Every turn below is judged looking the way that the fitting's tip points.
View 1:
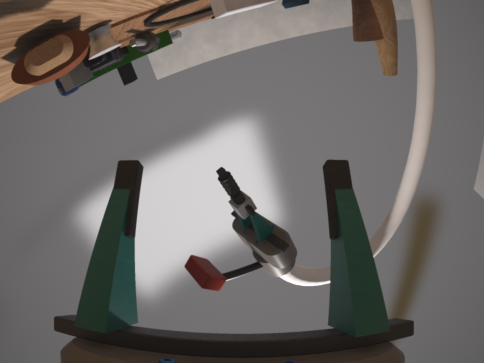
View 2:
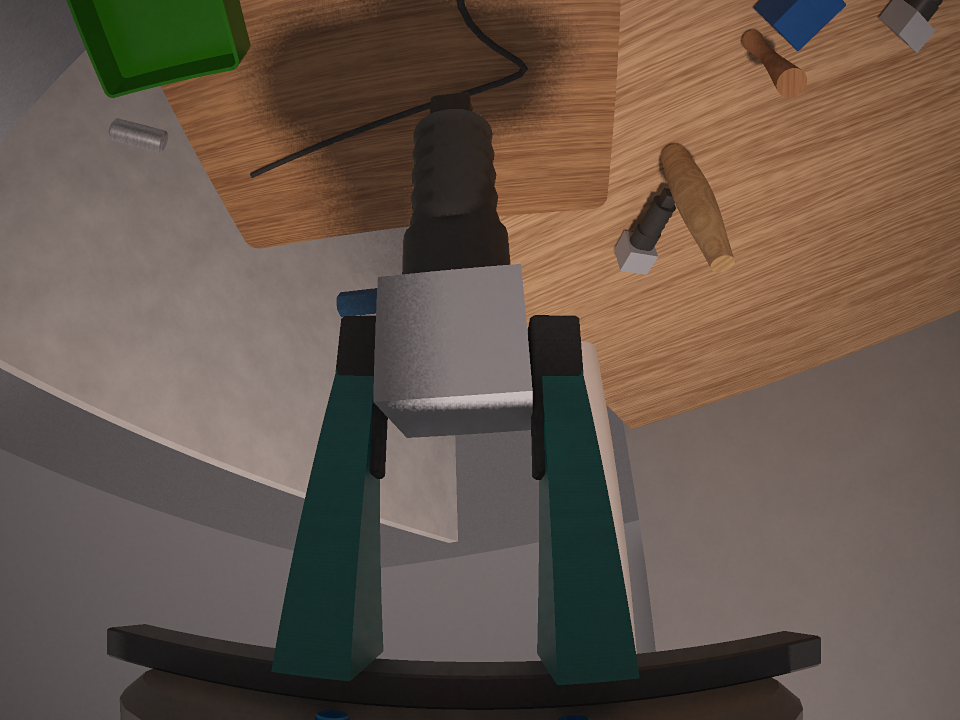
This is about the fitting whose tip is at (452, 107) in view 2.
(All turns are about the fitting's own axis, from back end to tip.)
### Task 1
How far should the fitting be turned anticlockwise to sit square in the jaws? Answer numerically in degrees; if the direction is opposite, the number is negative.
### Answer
-5

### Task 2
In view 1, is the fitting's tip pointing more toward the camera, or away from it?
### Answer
toward

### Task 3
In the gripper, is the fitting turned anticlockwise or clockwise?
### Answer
anticlockwise

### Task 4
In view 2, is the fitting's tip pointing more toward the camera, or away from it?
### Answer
away
